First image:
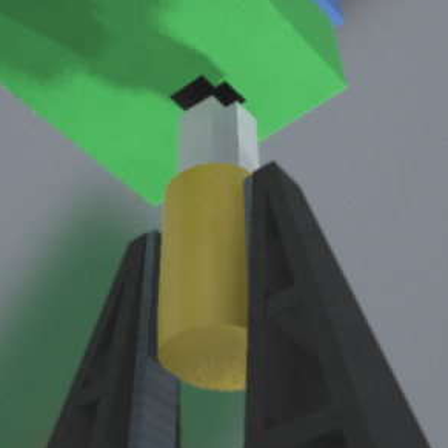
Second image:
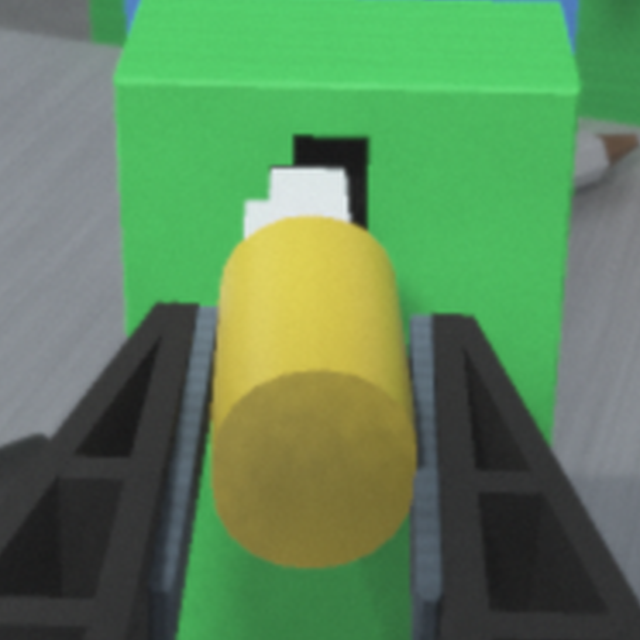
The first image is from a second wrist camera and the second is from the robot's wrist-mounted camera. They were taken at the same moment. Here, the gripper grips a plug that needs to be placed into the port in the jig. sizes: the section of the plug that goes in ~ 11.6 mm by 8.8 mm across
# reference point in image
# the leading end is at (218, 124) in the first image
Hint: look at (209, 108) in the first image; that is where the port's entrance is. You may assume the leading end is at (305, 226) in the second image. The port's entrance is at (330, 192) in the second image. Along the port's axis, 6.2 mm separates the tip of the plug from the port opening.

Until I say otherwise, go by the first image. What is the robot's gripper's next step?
Tilt the plug's back end 6 degrees nearer to the camera, pivoting on its leading end. Shift the plug 1.5 mm to the left and 1.5 mm further from the camera. Then guide it straight in.
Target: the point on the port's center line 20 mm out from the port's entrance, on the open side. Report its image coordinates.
(208, 192)
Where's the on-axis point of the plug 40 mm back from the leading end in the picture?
(222, 358)
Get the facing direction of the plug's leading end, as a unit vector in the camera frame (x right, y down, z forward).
[-0.01, -0.67, 0.74]
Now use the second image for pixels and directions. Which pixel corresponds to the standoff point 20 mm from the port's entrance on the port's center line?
(323, 306)
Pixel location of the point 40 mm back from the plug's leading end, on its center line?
(314, 470)
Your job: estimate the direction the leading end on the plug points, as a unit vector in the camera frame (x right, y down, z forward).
[-0.09, -0.36, 0.93]
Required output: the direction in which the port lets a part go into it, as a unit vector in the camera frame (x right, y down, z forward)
[-0.03, -0.43, 0.90]
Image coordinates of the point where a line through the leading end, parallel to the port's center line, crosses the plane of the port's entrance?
(308, 193)
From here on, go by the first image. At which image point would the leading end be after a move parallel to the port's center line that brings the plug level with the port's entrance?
(218, 101)
